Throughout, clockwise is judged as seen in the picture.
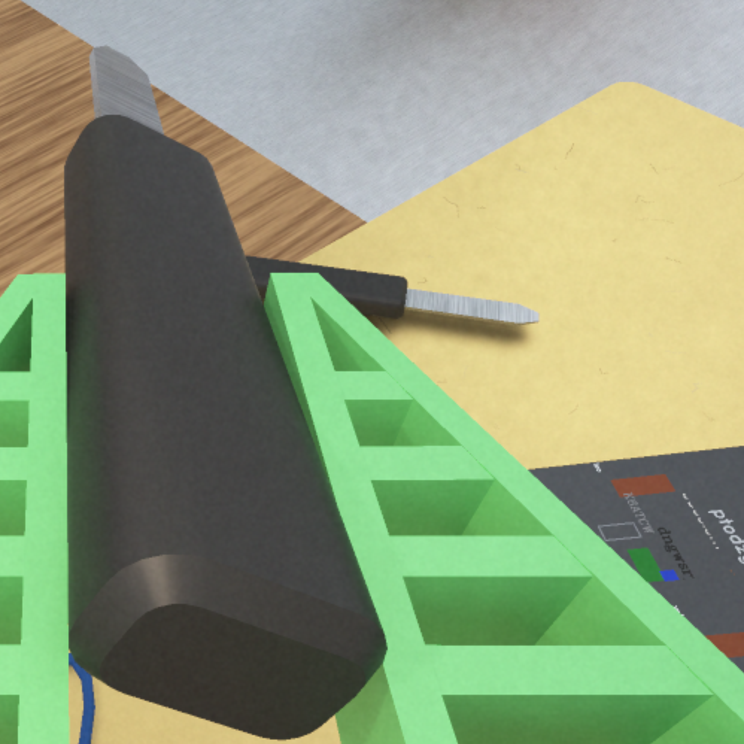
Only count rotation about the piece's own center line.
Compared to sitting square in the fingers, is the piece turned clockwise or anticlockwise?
Clockwise
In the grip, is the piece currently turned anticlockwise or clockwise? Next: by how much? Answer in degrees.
Clockwise, 27°
